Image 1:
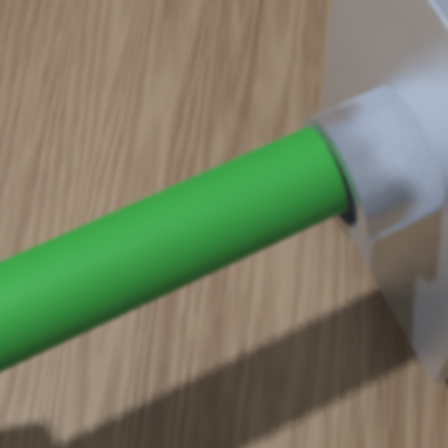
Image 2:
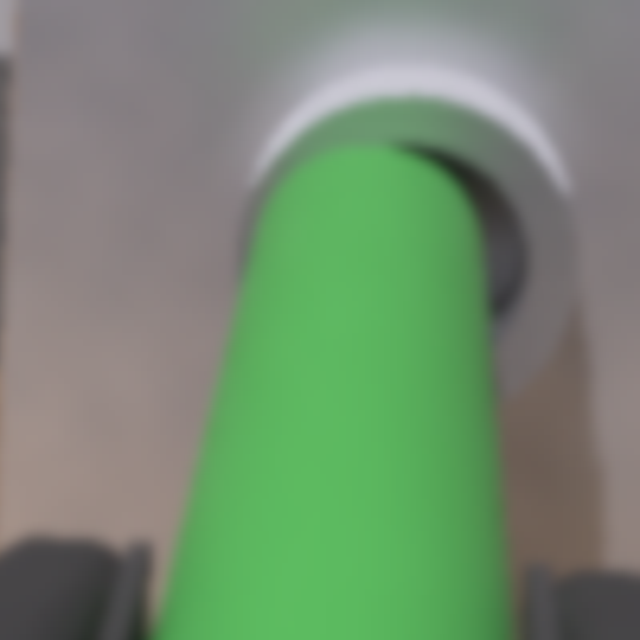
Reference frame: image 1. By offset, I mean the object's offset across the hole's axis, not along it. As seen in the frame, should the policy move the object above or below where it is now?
Below
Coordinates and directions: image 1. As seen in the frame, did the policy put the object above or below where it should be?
Above
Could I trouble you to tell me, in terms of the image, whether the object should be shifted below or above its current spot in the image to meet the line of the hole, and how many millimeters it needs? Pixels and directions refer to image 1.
Below, 2.8 mm
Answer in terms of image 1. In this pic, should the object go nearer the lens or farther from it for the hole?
Nearer
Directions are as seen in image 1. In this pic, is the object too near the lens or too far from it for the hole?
Too far
